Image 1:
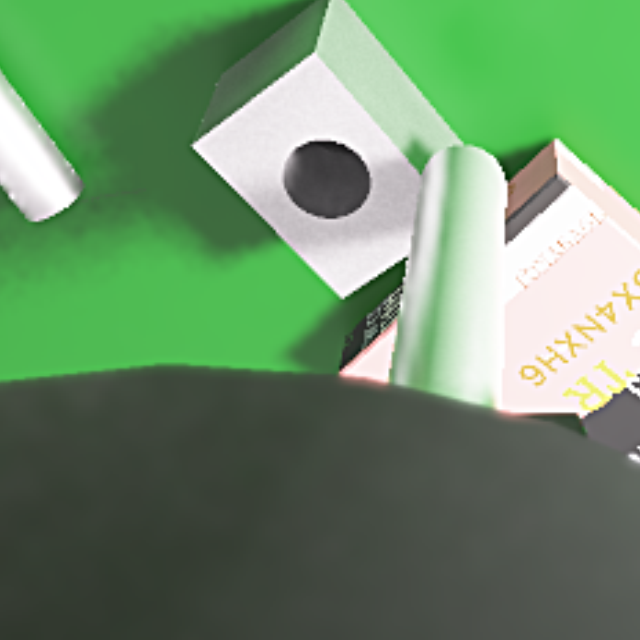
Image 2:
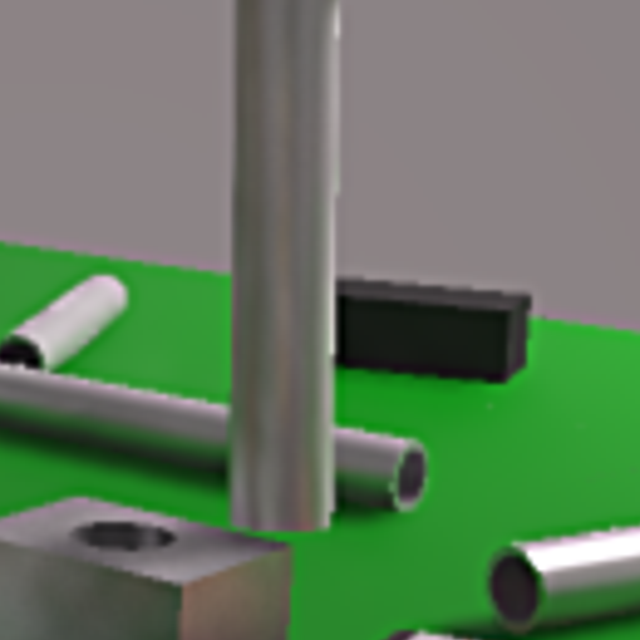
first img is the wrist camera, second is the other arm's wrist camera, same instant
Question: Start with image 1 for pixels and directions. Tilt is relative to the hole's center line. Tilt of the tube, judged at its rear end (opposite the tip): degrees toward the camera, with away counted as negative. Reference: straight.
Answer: 6°

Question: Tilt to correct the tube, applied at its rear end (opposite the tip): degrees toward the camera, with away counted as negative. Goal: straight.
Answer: -6°

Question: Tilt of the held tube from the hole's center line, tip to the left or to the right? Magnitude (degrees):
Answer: right, 1°
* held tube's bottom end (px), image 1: (463, 185)
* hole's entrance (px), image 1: (326, 180)
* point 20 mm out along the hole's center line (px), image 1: (311, 244)
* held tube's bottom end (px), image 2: (279, 524)
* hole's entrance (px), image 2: (122, 535)
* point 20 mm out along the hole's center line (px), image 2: (129, 391)
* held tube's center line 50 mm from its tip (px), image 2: (284, 158)
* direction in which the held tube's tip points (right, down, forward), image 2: [0.00, 0.99, 0.12]
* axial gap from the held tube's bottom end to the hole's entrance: 0.9 mm
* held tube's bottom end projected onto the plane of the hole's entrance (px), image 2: (279, 530)
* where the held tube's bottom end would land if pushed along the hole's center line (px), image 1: (463, 182)

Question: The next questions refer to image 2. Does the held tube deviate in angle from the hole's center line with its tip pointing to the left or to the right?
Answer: right

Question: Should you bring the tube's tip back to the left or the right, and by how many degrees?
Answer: The left, 2°
